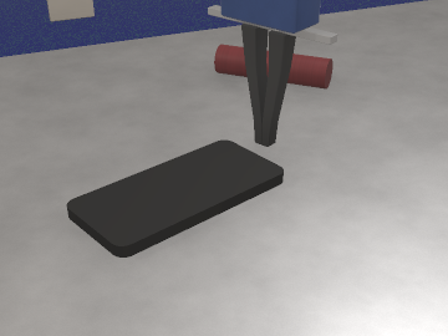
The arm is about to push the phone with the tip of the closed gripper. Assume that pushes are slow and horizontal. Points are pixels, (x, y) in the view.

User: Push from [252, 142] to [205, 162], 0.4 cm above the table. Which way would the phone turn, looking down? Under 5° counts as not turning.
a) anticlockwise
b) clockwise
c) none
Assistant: a
